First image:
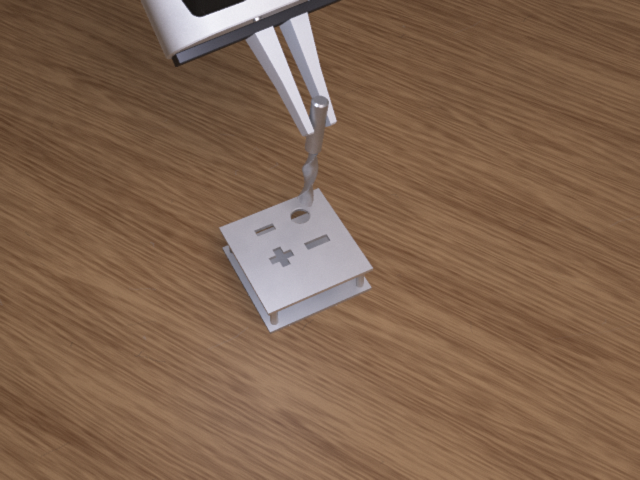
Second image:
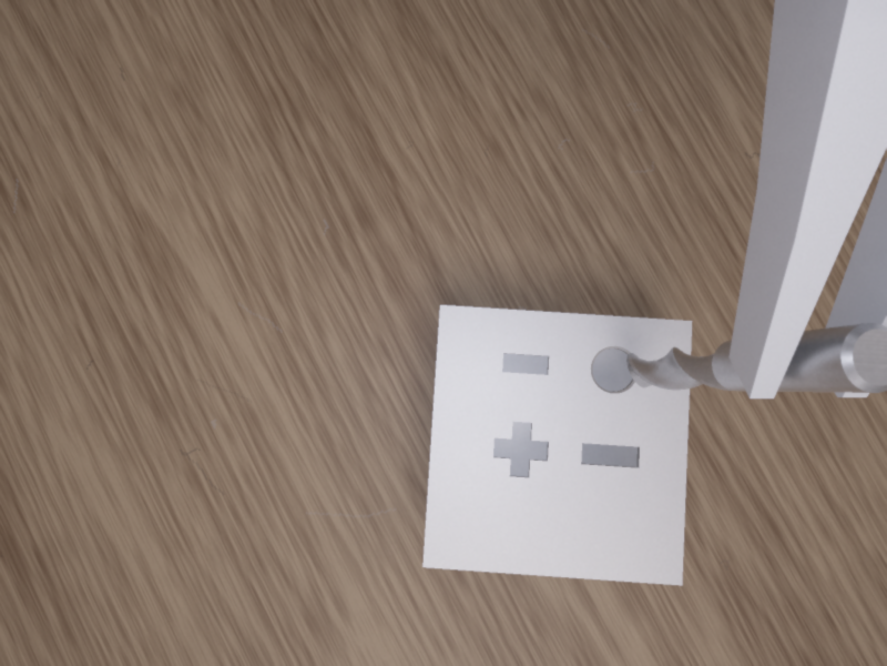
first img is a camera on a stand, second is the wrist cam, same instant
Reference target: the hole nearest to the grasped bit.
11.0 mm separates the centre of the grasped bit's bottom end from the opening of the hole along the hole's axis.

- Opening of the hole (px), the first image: (300, 215)
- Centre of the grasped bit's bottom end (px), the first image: (304, 202)
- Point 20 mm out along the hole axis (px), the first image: (299, 195)
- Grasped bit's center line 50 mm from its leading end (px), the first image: (313, 144)
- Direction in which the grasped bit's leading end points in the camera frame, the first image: [-0.12, 0.66, 0.75]
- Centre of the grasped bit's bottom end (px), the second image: (637, 370)
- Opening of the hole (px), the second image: (614, 369)
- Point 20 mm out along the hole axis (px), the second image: (633, 367)
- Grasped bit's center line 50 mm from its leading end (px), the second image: (744, 364)
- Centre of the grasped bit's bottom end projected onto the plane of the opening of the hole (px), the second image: (626, 371)
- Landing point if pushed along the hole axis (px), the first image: (305, 213)

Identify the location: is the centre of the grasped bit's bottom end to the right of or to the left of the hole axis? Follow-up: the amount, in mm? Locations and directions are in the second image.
Right, 3.4 mm

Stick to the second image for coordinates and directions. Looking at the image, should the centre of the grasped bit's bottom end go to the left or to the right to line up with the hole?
Left

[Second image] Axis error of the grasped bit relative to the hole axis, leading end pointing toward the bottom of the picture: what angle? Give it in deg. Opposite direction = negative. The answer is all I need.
-0.1

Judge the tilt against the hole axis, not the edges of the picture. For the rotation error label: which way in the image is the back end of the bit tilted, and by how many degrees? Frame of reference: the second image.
Right, 8.1°

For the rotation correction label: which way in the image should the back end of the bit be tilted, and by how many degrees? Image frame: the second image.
Left, 8.1°

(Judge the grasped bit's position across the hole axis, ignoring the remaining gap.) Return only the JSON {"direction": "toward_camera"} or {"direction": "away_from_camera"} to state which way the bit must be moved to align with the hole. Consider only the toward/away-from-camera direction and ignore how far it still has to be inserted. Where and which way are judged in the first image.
{"direction": "toward_camera"}

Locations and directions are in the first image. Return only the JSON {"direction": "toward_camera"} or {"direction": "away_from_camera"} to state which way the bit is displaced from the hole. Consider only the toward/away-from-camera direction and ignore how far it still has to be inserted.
{"direction": "away_from_camera"}
